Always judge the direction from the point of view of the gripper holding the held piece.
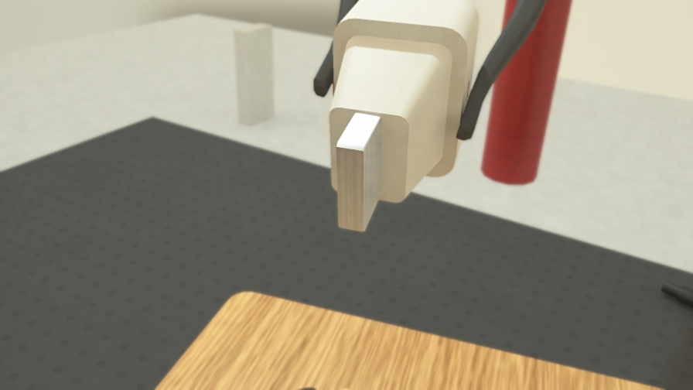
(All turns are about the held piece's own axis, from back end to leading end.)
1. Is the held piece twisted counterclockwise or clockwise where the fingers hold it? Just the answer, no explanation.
clockwise
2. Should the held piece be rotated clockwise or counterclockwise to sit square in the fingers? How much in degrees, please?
counterclockwise, 10 deg
